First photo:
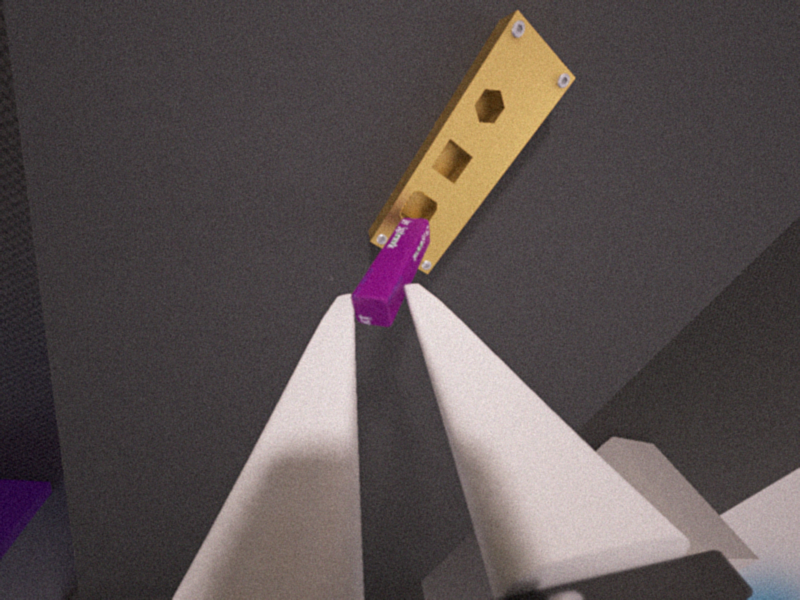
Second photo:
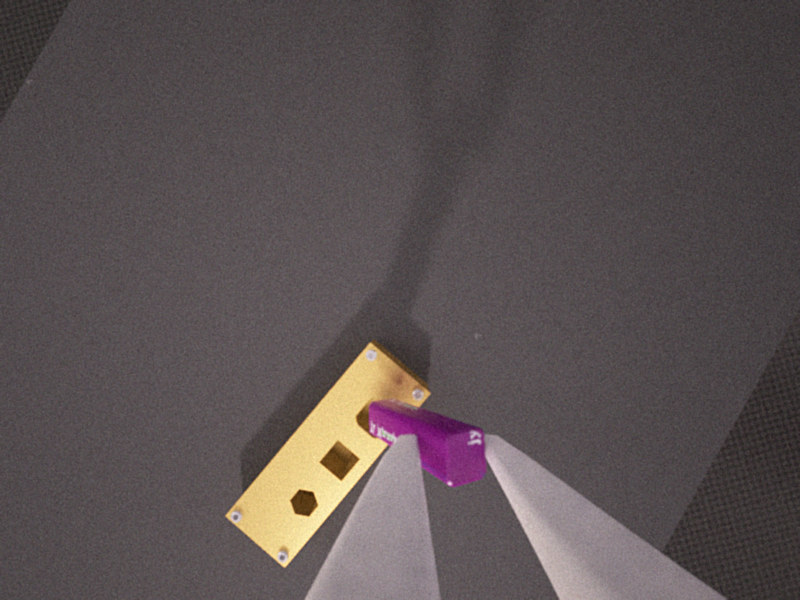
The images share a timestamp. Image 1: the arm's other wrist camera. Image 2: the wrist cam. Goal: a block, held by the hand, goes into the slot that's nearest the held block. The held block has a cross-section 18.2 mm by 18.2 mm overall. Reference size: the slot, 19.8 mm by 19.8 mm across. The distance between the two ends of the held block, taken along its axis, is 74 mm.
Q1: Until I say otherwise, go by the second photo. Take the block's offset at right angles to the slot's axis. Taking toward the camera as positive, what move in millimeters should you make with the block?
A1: -8.6 mm
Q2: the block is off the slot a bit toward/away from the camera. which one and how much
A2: toward, 8.6 mm
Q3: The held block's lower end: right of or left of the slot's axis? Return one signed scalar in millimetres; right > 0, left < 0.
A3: +4.6
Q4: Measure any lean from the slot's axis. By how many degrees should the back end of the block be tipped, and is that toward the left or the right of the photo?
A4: 25°, toward the left.
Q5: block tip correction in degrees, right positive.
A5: 25
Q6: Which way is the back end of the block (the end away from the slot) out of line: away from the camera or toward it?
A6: Toward it
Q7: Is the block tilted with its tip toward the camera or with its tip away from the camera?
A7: It's tilted 14° with its tip away from the camera.
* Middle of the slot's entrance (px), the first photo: (419, 210)
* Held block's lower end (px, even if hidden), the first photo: (415, 231)
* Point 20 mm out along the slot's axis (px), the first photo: (426, 220)
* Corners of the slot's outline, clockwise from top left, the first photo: (416, 188), (440, 205), (422, 230), (398, 215)
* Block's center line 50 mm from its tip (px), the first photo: (388, 279)
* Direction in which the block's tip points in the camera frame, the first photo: [0.31, -0.64, 0.70]
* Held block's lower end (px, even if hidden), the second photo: (383, 415)
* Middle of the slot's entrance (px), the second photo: (375, 418)
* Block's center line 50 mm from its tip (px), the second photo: (431, 438)
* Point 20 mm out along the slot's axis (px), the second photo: (371, 431)
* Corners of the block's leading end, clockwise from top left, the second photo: (369, 402), (395, 399), (396, 428), (370, 433)
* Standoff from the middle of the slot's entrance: 16.0 mm
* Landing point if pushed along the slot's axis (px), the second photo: (385, 406)
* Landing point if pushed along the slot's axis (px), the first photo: (411, 223)
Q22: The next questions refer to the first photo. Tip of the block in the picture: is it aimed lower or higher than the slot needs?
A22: higher
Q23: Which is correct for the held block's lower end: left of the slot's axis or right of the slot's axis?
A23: Left
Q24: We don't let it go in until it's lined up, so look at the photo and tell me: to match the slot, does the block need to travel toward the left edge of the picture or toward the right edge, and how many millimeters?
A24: Toward the right edge, 5.4 mm
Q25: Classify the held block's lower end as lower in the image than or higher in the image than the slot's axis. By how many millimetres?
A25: Lower, 8.1 mm
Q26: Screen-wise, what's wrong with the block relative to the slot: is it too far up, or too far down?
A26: It's too far down on the screen.
